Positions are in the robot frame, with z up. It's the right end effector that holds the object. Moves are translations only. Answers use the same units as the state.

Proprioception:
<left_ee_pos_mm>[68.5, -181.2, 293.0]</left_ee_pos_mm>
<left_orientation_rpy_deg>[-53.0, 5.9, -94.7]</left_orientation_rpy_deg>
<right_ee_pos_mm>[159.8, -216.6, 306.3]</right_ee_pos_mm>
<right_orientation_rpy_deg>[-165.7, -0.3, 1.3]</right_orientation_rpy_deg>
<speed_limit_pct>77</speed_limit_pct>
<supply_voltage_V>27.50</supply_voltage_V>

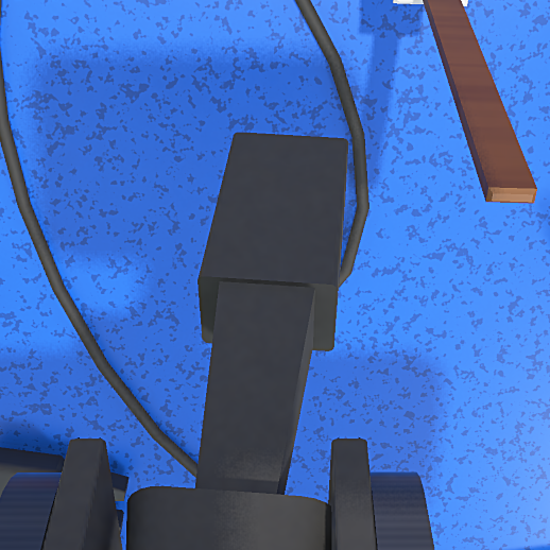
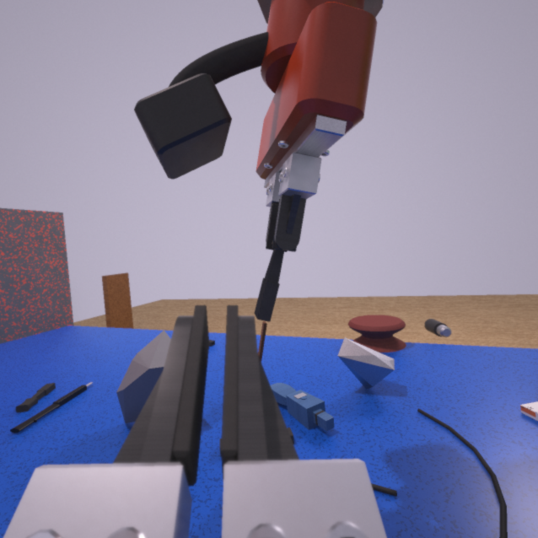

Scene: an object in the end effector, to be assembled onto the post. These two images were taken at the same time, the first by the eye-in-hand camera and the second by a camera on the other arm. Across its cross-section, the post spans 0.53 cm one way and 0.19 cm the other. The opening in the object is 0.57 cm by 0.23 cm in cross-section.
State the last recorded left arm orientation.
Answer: [-53.0, 5.9, -94.7]
